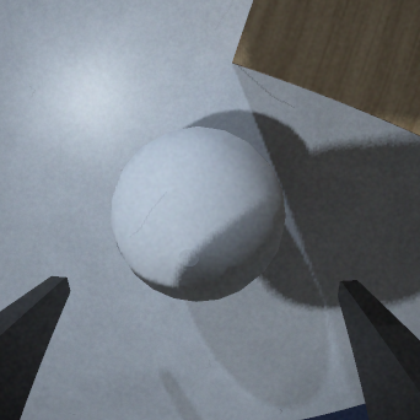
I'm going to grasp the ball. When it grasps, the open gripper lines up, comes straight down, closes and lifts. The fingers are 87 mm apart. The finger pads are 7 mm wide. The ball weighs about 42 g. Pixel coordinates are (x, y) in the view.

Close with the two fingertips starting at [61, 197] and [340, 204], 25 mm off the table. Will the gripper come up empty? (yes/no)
no
